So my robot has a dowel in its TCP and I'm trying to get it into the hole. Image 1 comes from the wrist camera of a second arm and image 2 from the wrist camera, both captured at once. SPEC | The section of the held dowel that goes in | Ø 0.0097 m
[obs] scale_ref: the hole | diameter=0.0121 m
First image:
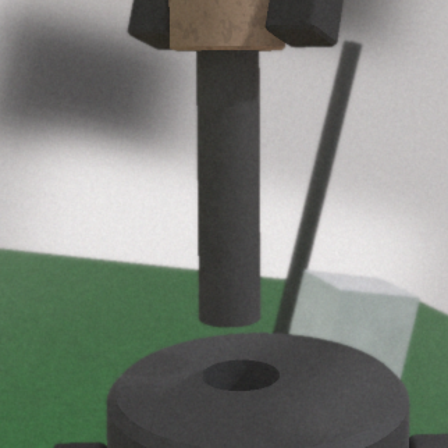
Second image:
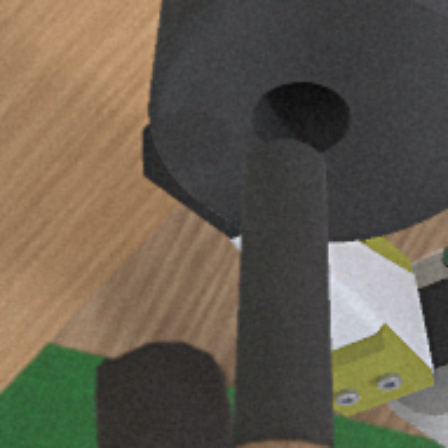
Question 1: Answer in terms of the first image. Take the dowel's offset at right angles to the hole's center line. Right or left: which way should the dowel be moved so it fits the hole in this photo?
right
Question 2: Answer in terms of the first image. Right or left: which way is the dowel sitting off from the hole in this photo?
left
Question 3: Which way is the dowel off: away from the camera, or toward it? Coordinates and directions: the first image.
away
